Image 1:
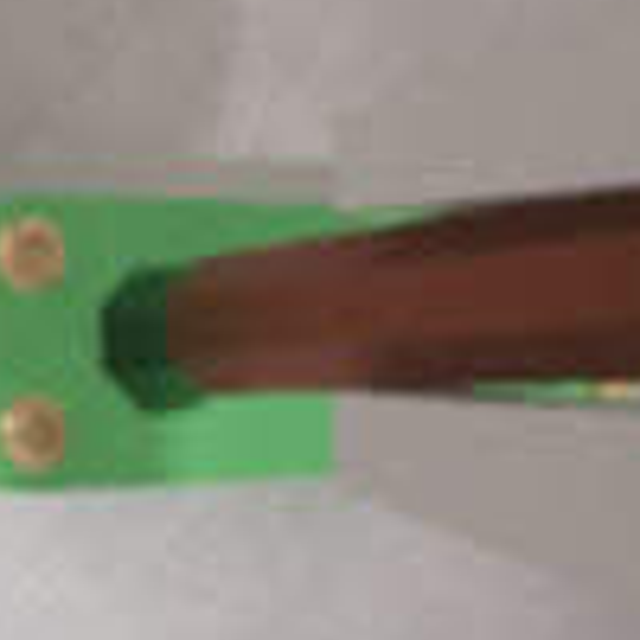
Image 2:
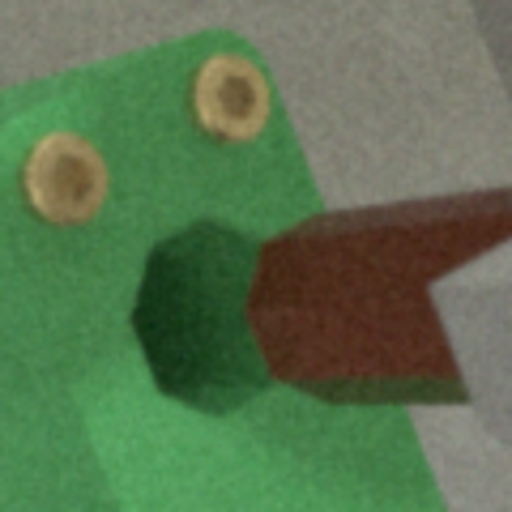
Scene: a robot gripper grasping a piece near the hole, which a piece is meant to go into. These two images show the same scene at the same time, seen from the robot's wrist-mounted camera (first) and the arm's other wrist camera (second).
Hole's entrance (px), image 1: (168, 337)
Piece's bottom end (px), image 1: (226, 326)
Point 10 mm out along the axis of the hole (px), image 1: (222, 333)
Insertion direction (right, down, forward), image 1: [-0.42, 0.08, 0.90]
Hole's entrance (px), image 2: (217, 317)
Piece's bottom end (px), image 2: (321, 308)
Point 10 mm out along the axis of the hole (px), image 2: (307, 313)
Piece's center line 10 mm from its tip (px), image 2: (428, 301)
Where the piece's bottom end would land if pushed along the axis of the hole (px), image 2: (222, 313)
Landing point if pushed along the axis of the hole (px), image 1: (167, 330)
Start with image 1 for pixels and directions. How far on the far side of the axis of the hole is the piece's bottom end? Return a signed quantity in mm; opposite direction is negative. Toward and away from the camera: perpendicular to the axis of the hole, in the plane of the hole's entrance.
0.0
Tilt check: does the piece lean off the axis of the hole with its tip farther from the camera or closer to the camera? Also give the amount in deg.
0°
